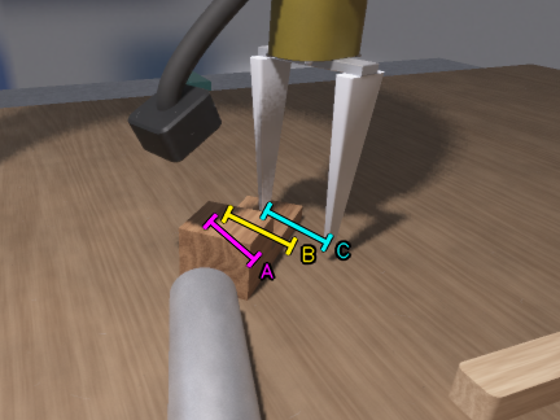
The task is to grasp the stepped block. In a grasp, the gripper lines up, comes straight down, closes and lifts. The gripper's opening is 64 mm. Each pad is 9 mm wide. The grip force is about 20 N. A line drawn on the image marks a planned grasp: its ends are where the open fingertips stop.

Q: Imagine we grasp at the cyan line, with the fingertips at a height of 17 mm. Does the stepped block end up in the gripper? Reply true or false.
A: false
